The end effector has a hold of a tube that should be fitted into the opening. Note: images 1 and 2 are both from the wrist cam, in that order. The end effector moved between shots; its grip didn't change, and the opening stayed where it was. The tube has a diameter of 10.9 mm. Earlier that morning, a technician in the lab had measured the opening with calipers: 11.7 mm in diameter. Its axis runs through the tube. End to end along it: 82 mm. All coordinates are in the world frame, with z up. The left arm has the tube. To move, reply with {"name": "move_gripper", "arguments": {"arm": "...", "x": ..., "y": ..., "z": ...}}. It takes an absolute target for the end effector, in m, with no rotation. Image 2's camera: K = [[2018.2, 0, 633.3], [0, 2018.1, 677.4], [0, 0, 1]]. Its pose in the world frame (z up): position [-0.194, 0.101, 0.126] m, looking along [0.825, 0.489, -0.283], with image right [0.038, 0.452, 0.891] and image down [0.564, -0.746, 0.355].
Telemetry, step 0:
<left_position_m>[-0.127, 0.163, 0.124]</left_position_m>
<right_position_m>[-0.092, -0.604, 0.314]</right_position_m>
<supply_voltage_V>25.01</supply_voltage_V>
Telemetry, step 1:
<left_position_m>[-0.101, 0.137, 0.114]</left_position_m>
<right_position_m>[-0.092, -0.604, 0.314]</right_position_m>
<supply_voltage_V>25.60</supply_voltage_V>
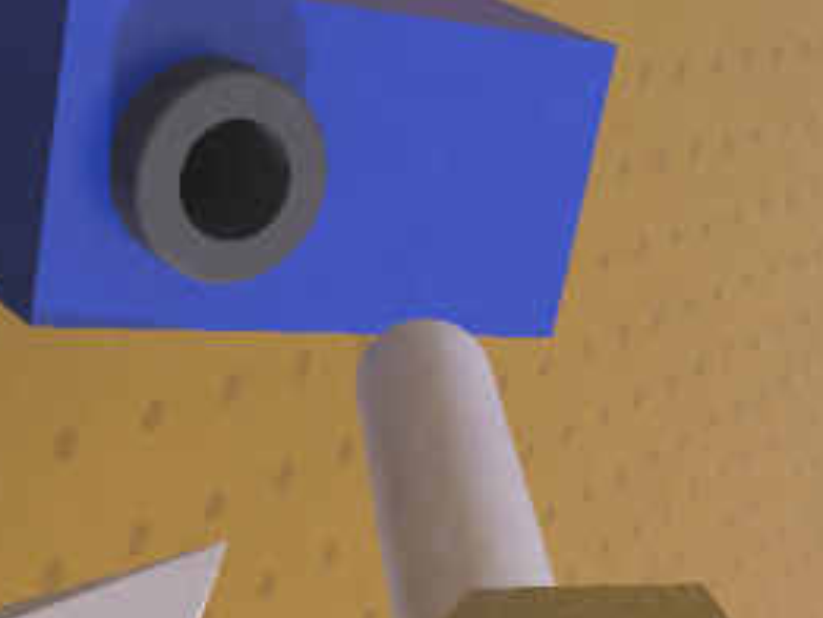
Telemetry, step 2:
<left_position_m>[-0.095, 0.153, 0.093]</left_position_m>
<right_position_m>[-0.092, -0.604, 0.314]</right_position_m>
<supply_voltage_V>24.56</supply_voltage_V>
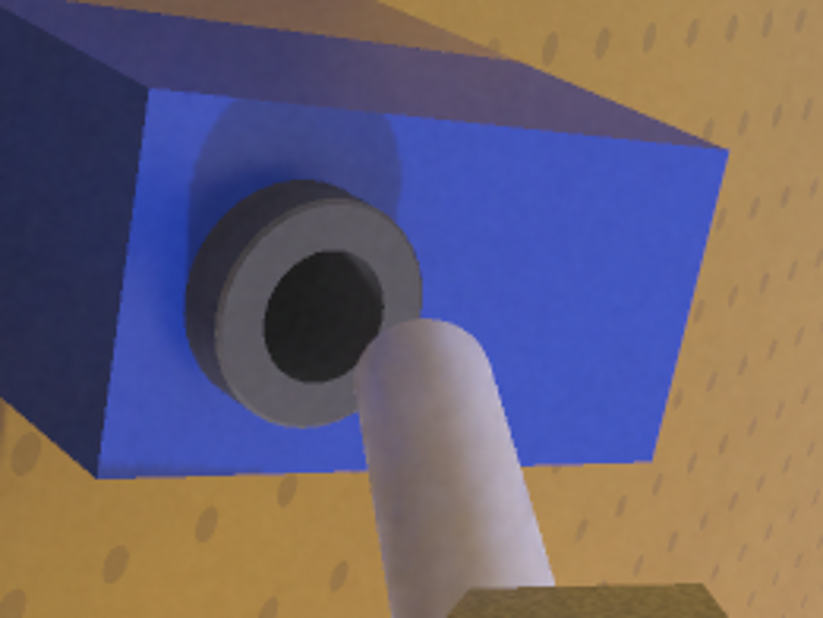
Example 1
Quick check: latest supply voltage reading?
24.56 V
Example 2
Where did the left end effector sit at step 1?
[-0.101, 0.137, 0.114]
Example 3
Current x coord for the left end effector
-0.095
